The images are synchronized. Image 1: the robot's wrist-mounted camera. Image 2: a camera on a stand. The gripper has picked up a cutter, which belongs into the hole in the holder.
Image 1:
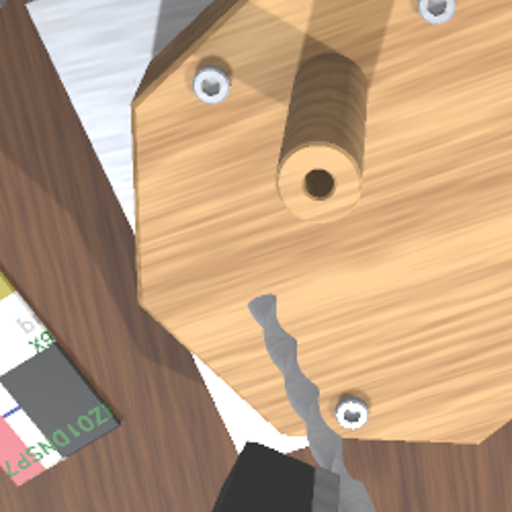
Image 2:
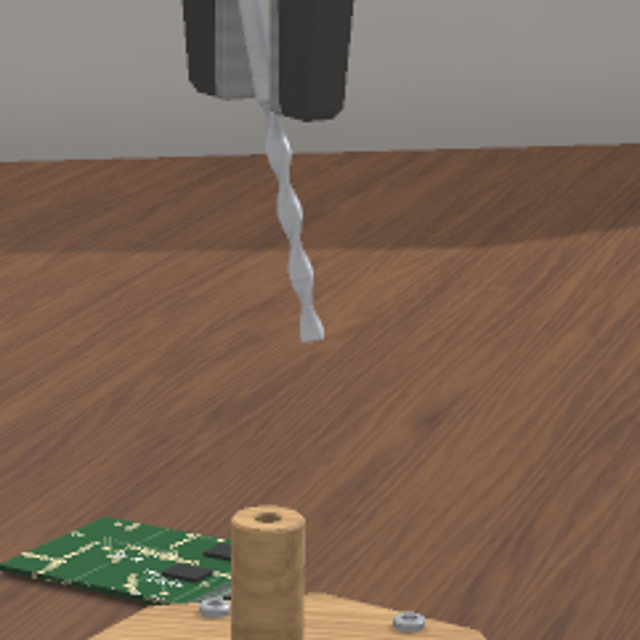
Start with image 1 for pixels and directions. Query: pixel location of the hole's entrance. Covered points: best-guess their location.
[318, 184]

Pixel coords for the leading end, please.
[261, 301]

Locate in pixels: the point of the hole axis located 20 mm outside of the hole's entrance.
[309, 258]

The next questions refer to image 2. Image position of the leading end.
[313, 340]

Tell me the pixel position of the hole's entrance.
[267, 517]

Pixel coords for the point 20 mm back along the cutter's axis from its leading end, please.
[283, 177]

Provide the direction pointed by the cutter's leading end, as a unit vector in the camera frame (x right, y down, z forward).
[0.18, 0.97, 0.14]

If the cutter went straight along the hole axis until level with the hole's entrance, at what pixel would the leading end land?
[311, 516]

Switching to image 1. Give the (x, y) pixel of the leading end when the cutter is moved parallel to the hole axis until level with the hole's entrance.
[277, 211]

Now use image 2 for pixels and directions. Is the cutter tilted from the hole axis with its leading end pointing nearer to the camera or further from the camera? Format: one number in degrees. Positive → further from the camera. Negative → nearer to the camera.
-18

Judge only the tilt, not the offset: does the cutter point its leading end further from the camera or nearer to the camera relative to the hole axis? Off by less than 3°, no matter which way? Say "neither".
nearer

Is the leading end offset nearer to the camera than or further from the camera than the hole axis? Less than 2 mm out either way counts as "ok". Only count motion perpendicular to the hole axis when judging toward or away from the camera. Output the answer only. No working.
ok

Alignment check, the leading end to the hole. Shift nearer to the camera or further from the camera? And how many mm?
nearer, 0.5 mm

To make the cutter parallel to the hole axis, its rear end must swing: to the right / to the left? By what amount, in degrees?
right, 11°

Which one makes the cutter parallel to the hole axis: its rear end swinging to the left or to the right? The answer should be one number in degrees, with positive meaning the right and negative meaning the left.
11

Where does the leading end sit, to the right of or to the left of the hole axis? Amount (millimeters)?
right, 5.6 mm

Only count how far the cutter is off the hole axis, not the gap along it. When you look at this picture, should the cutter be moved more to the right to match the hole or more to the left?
left

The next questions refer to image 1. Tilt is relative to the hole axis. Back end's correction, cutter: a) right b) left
b

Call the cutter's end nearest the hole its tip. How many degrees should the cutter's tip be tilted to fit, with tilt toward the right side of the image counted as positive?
20°
